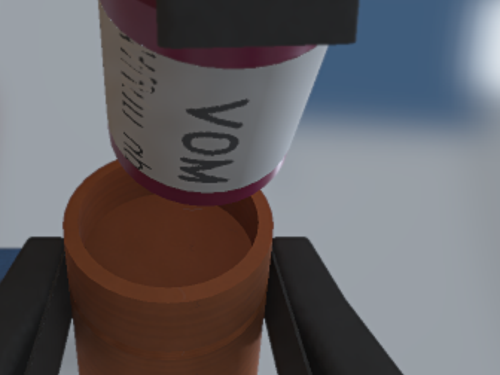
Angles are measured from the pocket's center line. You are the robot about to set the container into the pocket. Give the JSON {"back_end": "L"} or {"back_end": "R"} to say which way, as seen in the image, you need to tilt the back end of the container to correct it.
{"back_end": "L"}
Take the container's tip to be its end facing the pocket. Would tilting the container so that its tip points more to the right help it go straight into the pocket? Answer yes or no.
yes
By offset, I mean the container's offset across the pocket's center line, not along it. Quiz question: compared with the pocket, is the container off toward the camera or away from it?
Away from it
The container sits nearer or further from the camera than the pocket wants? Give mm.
Further, 4.8 mm.
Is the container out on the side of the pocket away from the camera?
Yes
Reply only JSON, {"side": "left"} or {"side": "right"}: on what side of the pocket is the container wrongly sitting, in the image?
{"side": "right"}
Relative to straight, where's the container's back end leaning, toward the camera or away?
It's leaning toward the camera.
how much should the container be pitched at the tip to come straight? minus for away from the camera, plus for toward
+21°
